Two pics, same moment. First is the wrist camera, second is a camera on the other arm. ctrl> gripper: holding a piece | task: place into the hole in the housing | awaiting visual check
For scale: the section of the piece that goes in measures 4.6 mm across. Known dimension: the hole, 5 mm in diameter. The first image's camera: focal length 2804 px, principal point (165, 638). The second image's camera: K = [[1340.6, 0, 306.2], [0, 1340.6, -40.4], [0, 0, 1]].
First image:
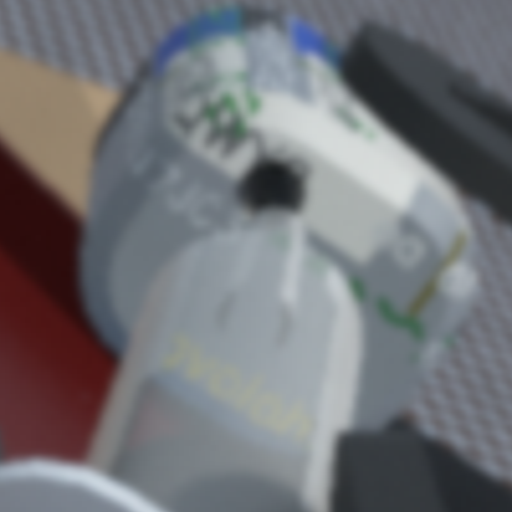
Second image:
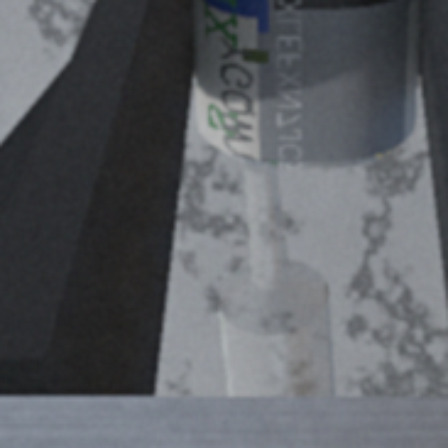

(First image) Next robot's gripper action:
Swing the piece's back end 6° right, pivoting on its leading end. Then push it straight in.
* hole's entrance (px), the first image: (271, 193)
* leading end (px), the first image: (276, 234)
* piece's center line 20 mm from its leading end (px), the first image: (250, 336)
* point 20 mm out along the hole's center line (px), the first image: (280, 287)
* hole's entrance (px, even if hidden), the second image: (259, 92)
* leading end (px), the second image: (260, 163)
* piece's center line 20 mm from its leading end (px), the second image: (273, 296)
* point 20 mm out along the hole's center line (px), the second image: (262, 242)
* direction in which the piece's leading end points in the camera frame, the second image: [-0.06, -0.88, -0.47]
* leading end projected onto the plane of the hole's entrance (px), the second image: (259, 93)
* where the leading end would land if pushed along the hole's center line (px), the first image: (272, 193)
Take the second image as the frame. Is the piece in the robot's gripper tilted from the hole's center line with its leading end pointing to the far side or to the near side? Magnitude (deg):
5° to the near side
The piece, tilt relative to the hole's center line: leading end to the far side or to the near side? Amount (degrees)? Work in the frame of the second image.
5° to the near side
